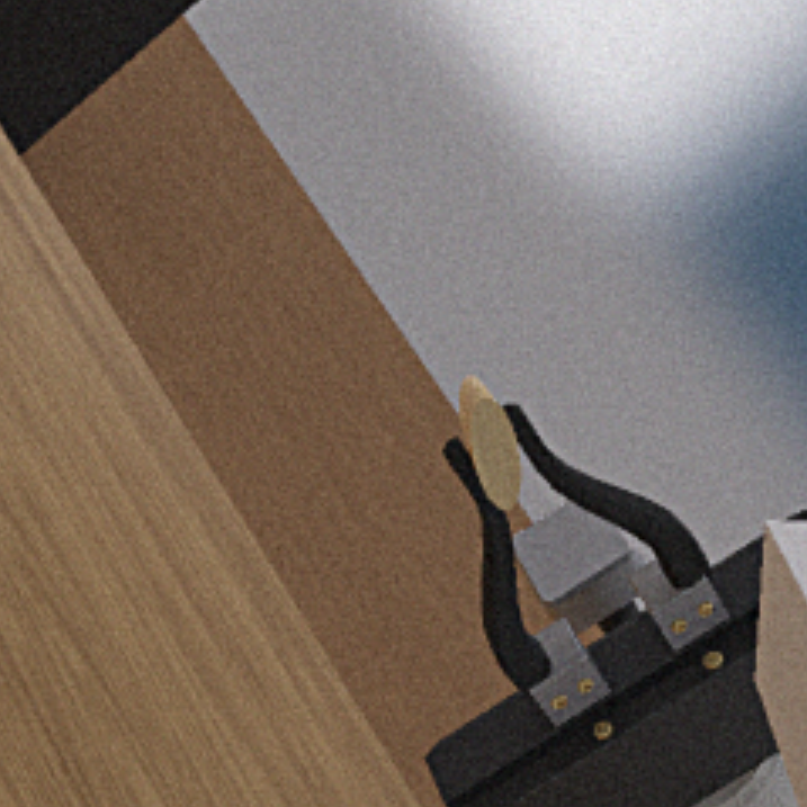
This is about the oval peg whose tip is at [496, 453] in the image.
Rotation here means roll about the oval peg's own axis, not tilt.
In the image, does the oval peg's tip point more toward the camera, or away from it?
Toward

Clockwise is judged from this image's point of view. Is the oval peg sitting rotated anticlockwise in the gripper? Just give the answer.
No
